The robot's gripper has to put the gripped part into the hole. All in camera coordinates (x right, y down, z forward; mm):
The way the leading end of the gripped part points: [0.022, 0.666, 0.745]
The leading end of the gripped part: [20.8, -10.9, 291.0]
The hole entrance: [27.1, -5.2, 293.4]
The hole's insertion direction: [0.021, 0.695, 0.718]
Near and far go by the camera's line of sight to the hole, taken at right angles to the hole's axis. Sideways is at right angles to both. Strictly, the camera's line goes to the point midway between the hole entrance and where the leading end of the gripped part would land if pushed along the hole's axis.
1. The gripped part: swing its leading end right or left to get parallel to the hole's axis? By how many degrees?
0°
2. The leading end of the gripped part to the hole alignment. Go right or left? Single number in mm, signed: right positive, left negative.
6.4
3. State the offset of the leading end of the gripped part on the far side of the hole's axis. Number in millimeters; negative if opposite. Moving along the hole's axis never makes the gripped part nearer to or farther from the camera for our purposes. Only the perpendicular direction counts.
1.8
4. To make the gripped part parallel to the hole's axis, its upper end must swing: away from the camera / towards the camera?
away
